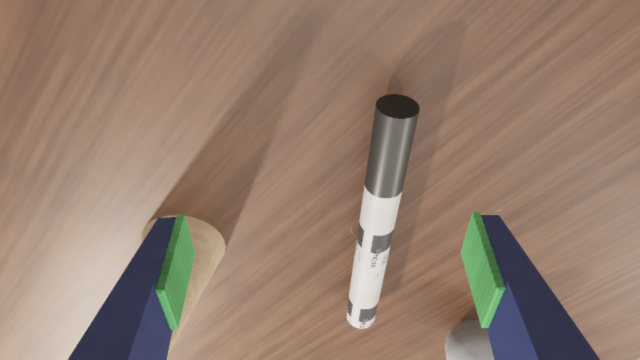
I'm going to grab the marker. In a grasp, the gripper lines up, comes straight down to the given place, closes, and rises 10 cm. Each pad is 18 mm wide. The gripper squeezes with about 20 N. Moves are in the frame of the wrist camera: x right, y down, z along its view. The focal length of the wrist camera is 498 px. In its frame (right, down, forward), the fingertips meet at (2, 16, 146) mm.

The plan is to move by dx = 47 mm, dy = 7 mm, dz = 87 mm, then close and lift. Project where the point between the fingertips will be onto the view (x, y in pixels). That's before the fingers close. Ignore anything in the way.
(424, 227)

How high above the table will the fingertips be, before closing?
5 mm

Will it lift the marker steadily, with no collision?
Yes.
